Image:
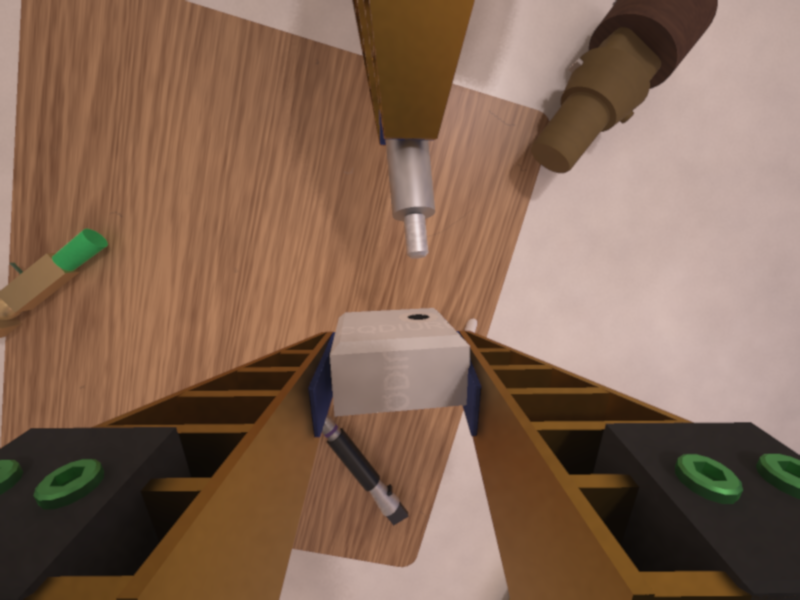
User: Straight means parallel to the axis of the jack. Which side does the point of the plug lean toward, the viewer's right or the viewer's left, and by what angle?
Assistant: The viewer's right, 5°
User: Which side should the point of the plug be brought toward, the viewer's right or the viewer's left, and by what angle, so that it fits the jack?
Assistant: The viewer's left, 5°
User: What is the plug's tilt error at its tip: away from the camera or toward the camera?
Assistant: The tip is off by 17° toward the camera.
